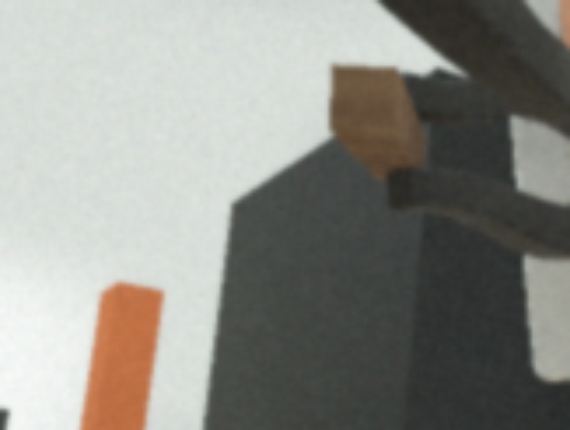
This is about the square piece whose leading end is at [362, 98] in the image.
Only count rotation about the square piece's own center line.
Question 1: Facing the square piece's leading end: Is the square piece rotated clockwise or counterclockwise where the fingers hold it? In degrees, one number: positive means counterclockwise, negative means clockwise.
-8
